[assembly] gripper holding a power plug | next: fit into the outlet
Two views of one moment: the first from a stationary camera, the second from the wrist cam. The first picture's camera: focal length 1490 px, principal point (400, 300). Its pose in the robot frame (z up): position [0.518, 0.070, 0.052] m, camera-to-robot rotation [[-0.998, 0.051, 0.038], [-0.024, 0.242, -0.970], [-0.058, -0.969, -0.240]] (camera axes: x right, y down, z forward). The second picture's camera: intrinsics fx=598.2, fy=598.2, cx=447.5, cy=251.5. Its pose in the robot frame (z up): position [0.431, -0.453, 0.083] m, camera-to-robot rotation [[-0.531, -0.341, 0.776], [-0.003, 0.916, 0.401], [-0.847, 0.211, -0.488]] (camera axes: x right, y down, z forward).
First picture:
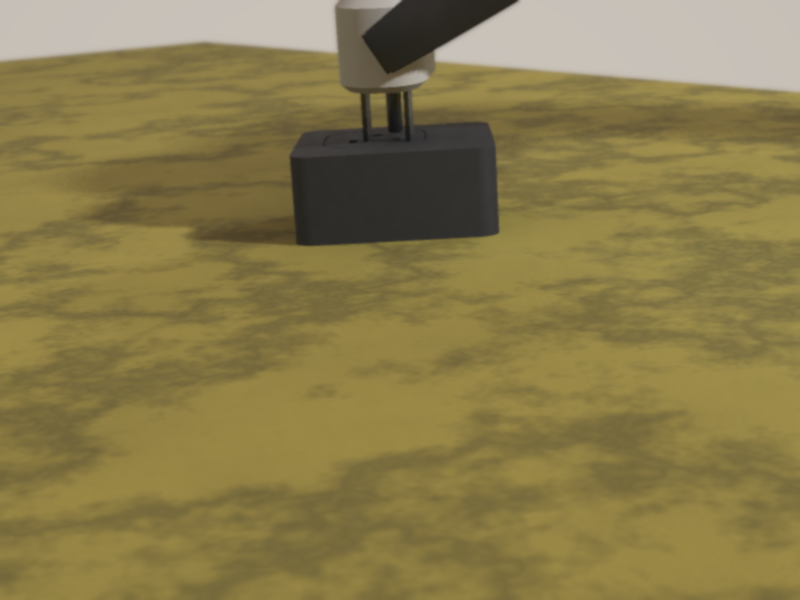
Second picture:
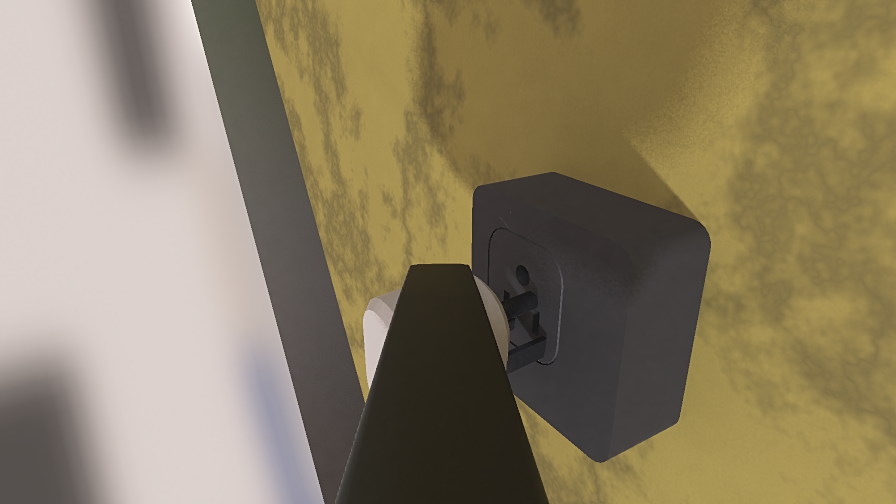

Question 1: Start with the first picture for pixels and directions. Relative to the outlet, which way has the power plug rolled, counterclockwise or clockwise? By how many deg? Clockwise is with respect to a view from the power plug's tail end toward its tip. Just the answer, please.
10° clockwise
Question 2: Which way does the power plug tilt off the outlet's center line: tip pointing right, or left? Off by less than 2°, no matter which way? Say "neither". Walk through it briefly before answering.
Tip at (392, 136)
30 mm back along its center line: (386, 35)
If it were straight, that would be at (386, 34)
The difference has a component of 0.0 px right
At about 3.4 px/mm, that's 0.0 / 3.4 = 0.0 mm
Its tail end leans asin(0.0 / 30) = 0° that way
Answer: neither
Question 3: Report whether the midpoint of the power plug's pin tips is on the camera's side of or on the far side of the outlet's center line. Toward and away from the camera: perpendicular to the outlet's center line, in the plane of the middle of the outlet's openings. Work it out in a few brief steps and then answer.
The first picture: tip at (392, 136), outlet at (374, 138)
The second picture: tip at (531, 316), outlet at (521, 295)
Let g be the gap along the axis, d the offset away from the first picture's camera, and s the offset to the right in the first picture
s ≈ 5.2 mm
In the first picture it looks 0.3 mm out along the axis: 0.99 g + 0.13 d = 0.3
In the second picture it looks 6.0 mm across the axis (down is positive): -0.85 d + 0.53 s = 6.0
Solving: g = 0.8 mm, d = -3.8 mm
Answer: camera's side
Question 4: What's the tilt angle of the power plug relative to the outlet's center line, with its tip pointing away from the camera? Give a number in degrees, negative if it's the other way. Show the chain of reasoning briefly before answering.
If it were straight, the power plug would be seen about 82° from end-on
It's seen about 78° from end-on
Its tail end leans 82 - 78 = 4° towards the camera, so its tip points away from the camera
Answer: +4
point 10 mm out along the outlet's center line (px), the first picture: (372, 105)
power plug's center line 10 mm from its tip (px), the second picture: (500, 330)
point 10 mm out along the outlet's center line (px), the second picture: (490, 305)
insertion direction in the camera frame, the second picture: [0.85, -0.21, 0.49]
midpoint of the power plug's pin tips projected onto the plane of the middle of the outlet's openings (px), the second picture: (533, 316)
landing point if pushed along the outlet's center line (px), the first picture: (392, 138)
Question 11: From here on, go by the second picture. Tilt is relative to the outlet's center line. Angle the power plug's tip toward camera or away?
away
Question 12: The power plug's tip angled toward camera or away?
toward
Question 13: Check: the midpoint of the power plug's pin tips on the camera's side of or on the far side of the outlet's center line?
camera's side
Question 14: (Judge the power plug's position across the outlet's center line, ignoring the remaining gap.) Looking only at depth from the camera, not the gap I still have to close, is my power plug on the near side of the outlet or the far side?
It's on the near side.
